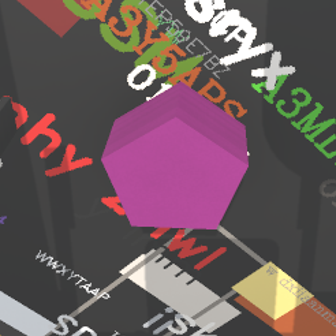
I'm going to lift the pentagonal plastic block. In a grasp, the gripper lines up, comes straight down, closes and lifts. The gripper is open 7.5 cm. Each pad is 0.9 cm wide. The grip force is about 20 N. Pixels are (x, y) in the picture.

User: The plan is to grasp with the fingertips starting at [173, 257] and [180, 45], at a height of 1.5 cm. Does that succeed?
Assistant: Yes.
